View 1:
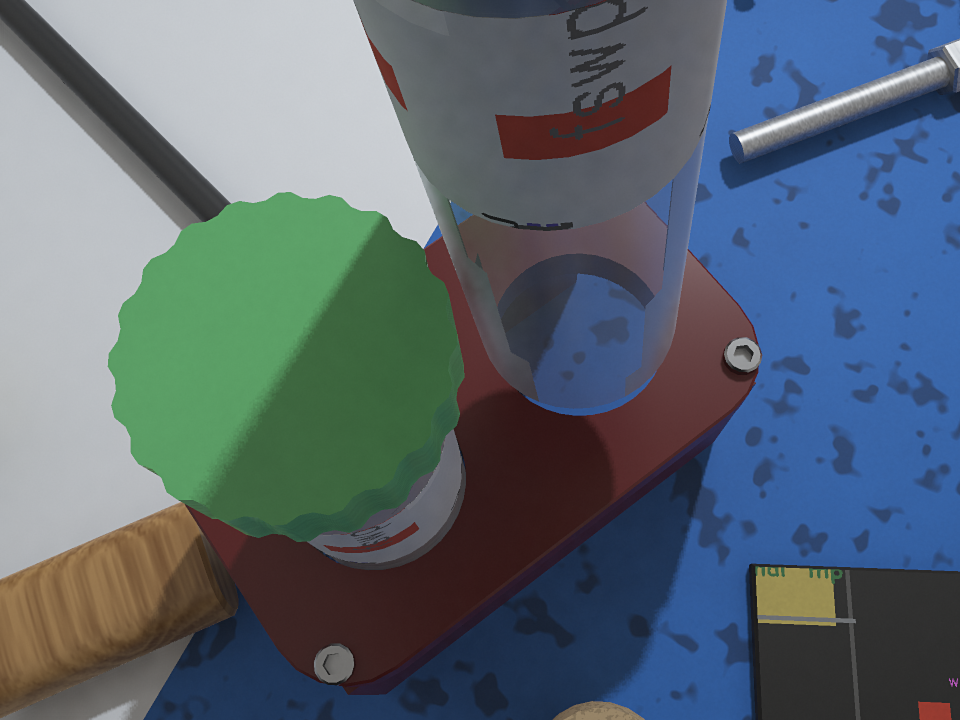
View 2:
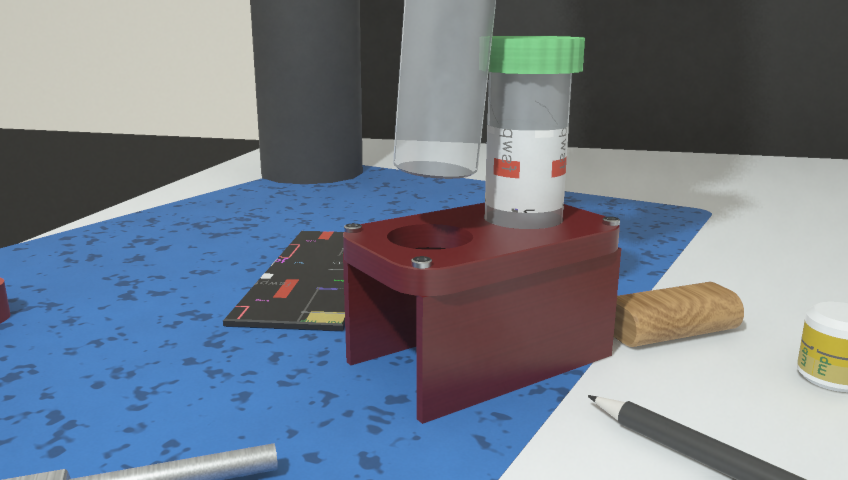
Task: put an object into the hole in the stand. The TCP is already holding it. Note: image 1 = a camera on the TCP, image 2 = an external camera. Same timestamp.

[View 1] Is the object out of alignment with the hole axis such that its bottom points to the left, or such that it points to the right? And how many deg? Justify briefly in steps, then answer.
Bottom at (576, 317)
50 mm back along its center line: (553, 99)
If it were straight, that would be at (602, 100)
The difference has a component of 48.3 px to the left
At about 12.01 px/mm, that's 48.3 / 12.01 = 4.0 mm
Its top leans asin(4.0 / 50) = 5° that way, so its bottom points to the right
Final answer: right, 5°

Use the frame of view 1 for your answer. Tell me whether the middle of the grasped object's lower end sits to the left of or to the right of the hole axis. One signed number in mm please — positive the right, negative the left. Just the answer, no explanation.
-0.5

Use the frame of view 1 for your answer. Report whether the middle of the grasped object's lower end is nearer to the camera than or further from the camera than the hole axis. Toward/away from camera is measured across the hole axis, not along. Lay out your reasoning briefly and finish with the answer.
View 1: bottom at (576, 317), hole at (578, 332)
View 2: bottom at (435, 169), hole at (430, 236)
Let g be the gap along the axis, d the offset away from view 1's camera, and s the offset to the right in view 1
s ≈ -0.5 mm
In view 1 it looks 1.9 mm out along the axis: 0.35 g + 0.94 d = 1.9
In view 2 it looks 20.1 mm out along the axis: 0.96 g - 0.29 d + 0.05 s = 20.1
Solving: g = 19.4 mm, d = -5.2 mm
Final answer: nearer
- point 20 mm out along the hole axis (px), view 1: (585, 279)
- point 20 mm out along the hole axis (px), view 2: (430, 171)
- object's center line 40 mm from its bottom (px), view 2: (447, 31)
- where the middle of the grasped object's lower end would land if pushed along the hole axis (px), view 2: (434, 231)
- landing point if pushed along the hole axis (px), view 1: (571, 364)
